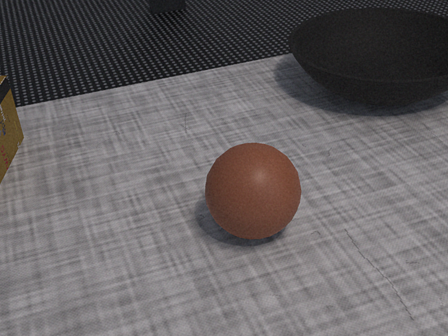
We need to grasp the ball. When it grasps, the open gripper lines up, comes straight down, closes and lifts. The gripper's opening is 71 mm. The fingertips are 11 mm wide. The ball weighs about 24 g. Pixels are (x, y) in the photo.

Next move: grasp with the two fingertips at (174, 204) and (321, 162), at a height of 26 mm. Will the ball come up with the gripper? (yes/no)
yes
